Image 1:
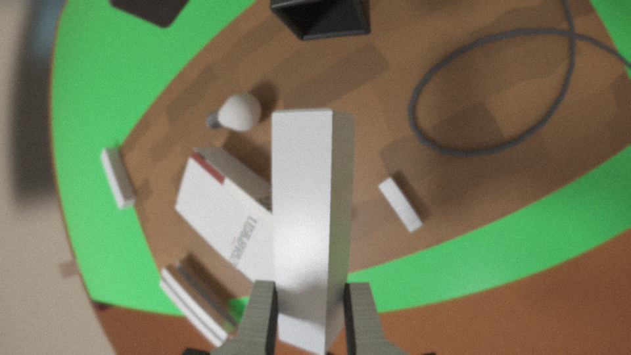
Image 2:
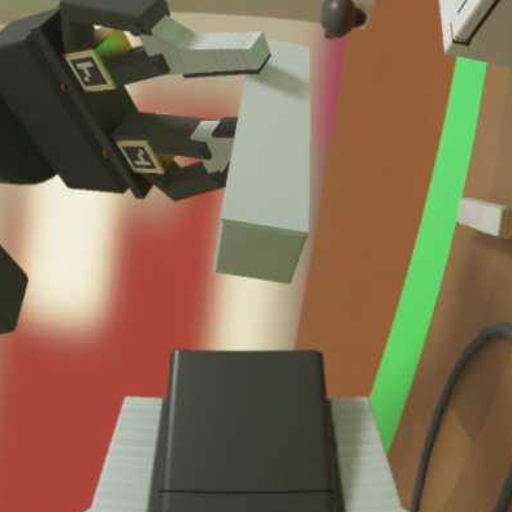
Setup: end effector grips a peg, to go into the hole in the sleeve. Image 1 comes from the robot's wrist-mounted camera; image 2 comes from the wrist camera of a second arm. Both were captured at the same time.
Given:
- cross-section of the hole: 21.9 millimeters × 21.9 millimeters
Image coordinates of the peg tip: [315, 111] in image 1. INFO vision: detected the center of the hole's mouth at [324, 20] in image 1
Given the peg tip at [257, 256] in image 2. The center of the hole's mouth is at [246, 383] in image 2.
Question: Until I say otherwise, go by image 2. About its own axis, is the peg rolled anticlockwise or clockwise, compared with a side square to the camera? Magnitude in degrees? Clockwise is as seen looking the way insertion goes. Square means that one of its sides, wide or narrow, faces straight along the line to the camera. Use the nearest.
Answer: 5 degrees anticlockwise
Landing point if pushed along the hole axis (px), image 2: [259, 376]
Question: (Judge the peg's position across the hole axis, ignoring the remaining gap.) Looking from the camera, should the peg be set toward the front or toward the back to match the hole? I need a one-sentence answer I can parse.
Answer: It should be set toward the back.
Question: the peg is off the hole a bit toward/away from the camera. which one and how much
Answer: toward, 2.9 mm
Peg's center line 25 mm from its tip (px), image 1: [314, 191]
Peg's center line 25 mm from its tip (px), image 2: [265, 180]
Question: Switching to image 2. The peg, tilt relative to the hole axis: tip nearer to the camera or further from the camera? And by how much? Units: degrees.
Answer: 1 degree further
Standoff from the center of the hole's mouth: 30.5 mm
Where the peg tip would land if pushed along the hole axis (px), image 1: [317, 25]
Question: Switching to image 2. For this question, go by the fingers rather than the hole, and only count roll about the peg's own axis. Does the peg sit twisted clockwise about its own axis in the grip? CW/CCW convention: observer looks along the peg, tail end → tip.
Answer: No
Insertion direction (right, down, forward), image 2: [0.00, 0.71, -0.70]
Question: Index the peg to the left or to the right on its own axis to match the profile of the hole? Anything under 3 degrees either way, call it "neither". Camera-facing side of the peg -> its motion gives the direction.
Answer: Left
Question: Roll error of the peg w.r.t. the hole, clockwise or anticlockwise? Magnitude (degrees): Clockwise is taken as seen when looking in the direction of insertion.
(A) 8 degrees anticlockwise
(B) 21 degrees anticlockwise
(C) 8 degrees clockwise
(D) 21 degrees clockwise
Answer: A
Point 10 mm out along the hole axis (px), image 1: [323, 47]
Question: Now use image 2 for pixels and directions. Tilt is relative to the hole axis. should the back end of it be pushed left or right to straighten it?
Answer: left
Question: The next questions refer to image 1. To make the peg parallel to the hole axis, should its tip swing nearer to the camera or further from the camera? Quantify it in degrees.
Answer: 5 degrees further
